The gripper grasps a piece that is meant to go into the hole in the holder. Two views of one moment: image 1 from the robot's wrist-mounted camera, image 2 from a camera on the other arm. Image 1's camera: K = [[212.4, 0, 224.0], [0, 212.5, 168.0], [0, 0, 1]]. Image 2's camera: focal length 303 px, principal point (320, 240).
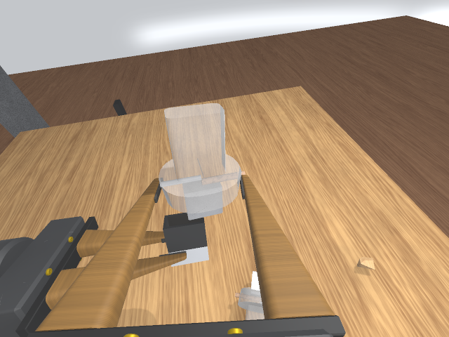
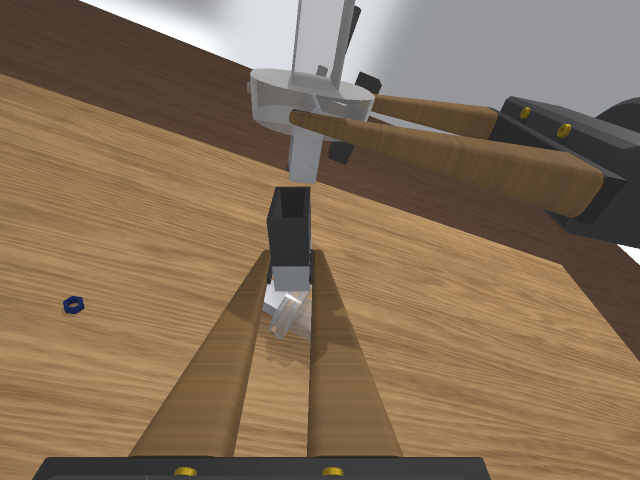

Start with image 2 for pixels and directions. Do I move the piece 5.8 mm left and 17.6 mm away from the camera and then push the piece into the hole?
No. That move goes the wrong way. Tilt the piece's back end 10° left, pivoting on its tip. Turn it 5° clockwise, as seen from its back end. Shift the piece 5.8 mm left and 17.6 mm towards the camera. Then slide it straight in.

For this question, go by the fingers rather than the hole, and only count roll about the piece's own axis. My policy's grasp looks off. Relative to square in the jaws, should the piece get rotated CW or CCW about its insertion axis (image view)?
CW

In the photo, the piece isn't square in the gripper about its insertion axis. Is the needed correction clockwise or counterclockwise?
Clockwise
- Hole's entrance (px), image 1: (183, 219)
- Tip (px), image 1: (204, 211)
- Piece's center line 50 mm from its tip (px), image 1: (199, 160)
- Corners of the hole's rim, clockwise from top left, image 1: (167, 216), (200, 211), (201, 221), (166, 226)
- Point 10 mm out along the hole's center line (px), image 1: (182, 209)
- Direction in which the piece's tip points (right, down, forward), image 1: [0.02, 0.82, 0.57]
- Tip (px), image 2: (300, 171)
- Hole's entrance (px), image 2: (290, 201)
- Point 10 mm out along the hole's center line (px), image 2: (289, 182)
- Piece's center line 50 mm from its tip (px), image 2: (316, 59)
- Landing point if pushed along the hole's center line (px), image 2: (301, 185)
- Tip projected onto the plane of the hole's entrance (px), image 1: (205, 218)

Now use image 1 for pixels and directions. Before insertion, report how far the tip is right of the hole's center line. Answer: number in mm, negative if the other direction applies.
17.8

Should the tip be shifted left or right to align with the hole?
Left

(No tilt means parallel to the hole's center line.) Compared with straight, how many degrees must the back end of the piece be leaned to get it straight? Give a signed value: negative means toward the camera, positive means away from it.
+10°

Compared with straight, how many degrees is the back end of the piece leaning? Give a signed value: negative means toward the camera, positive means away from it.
-10°
